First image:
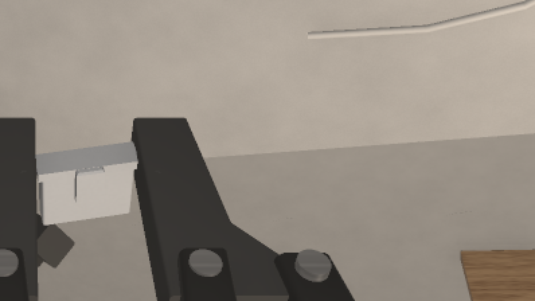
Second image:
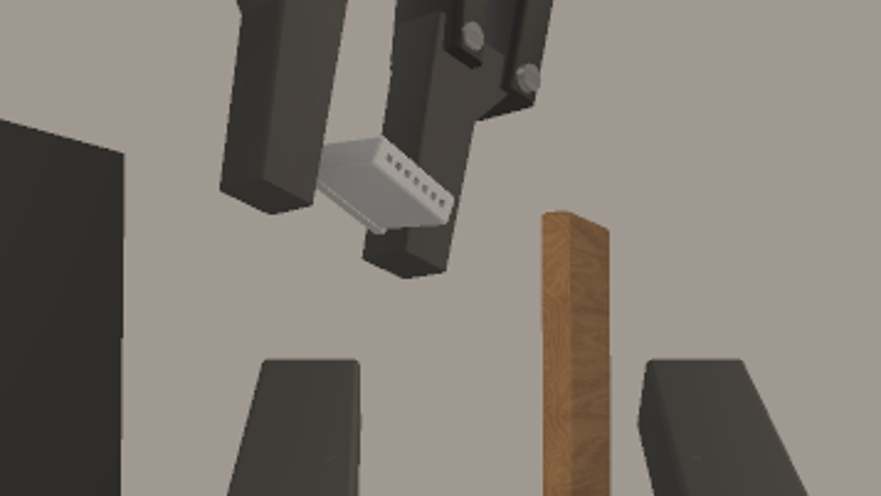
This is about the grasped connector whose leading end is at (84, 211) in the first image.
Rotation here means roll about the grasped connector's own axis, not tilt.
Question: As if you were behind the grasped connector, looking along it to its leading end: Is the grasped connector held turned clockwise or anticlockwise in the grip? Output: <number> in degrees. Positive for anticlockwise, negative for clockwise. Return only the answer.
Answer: 9
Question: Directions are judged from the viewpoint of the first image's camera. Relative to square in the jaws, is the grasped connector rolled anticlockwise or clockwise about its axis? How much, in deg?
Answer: 9° anticlockwise
